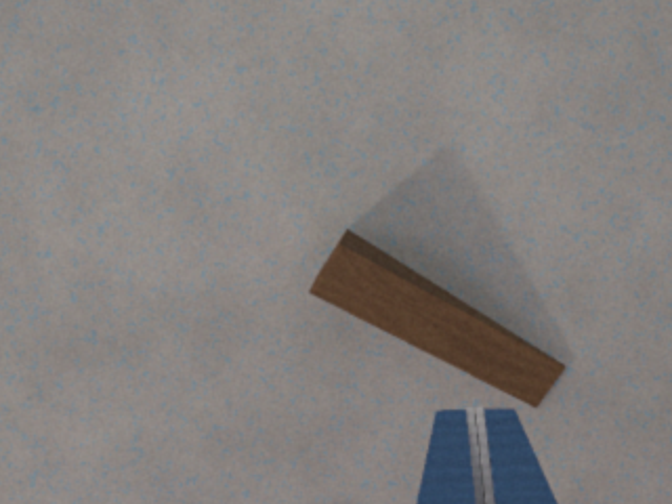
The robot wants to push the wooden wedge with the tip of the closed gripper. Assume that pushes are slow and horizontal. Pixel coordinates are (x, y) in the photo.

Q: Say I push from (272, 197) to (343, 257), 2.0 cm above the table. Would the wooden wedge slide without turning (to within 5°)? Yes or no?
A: Yes
